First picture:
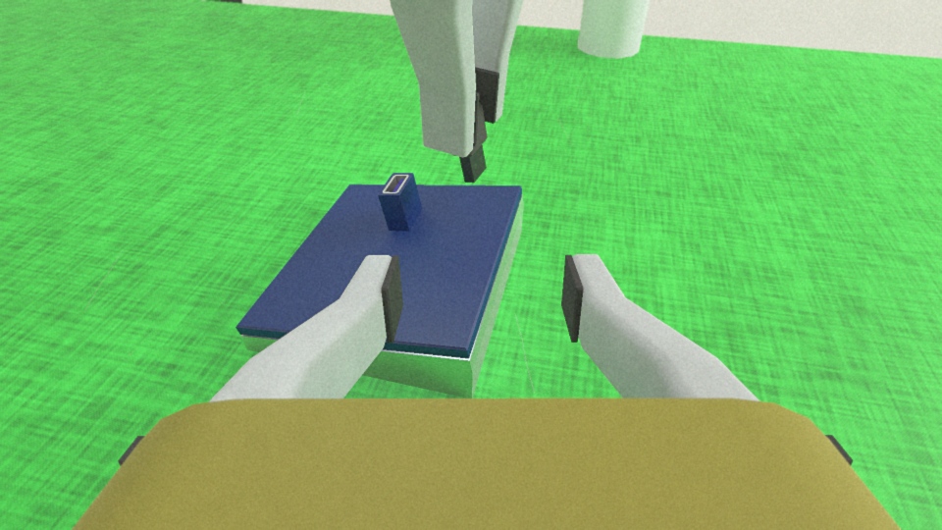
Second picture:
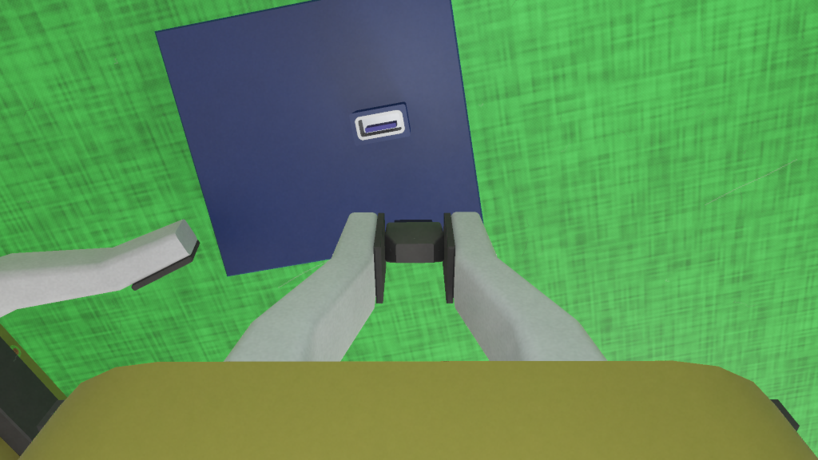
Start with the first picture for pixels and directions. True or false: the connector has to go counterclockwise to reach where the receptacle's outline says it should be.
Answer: True.
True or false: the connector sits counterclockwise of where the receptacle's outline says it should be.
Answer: False.
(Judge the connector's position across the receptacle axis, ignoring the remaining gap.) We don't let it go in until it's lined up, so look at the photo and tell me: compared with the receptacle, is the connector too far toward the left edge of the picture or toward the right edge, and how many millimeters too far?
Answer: Toward the right edge, 31.8 mm
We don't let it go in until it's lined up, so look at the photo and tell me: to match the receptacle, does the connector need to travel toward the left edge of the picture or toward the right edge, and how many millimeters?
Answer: Toward the left edge, 31.8 mm
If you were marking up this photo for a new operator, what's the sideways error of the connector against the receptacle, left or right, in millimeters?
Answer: Right, 31.8 mm
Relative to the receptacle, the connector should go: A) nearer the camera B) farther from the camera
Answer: B
